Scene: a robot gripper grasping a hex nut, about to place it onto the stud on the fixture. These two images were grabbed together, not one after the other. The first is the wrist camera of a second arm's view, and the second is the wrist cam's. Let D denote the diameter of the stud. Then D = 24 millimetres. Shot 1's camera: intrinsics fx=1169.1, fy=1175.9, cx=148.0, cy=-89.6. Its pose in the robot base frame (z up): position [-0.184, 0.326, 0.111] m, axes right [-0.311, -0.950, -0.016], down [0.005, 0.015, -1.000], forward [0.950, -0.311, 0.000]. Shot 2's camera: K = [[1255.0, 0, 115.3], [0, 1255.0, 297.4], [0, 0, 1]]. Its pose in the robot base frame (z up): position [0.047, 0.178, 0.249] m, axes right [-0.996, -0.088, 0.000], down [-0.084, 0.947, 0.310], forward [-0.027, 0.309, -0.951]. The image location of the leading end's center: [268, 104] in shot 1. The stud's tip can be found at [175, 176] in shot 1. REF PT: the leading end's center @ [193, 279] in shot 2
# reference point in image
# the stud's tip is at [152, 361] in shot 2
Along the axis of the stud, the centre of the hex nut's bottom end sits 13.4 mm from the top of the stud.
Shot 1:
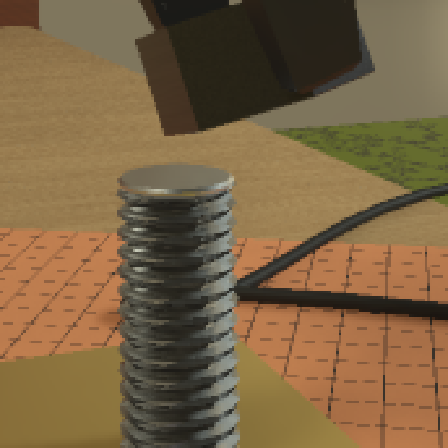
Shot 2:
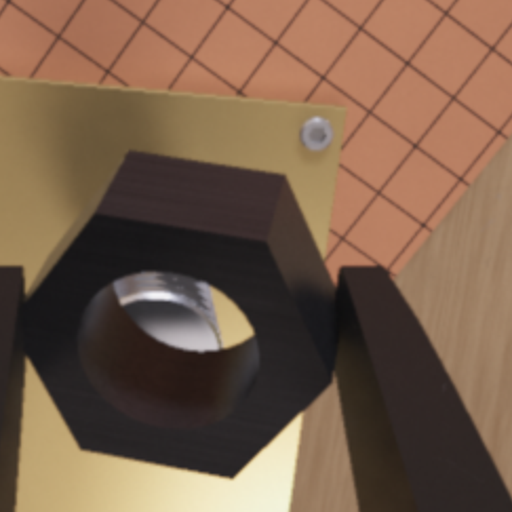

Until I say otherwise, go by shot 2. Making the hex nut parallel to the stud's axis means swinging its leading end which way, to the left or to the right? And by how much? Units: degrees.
15 deg left
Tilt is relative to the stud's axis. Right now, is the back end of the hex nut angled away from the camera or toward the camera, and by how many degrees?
Away from the camera, 11 degrees
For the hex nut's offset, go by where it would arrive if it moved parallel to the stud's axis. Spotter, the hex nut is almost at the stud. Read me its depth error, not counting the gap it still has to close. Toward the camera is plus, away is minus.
+17.1 mm
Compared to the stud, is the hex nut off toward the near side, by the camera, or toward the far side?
Toward the near side, 17.1 mm.
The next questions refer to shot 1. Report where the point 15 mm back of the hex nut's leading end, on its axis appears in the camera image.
[245, 32]
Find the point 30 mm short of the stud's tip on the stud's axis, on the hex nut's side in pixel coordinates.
[173, 23]
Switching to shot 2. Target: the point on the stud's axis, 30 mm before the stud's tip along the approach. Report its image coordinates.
[159, 438]
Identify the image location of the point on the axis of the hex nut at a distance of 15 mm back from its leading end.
[174, 332]
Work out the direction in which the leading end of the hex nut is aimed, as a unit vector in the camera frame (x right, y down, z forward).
[0.23, -0.50, 0.84]
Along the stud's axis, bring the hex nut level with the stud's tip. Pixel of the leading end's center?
[188, 254]
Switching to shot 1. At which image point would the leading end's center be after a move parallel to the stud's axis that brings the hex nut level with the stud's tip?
[269, 172]
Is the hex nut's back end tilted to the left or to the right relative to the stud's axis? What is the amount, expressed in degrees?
17 deg left
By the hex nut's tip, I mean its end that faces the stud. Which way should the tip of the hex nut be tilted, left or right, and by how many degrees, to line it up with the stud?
Left, 17 degrees
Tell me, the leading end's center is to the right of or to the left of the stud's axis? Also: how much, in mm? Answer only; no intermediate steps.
18.6 mm right
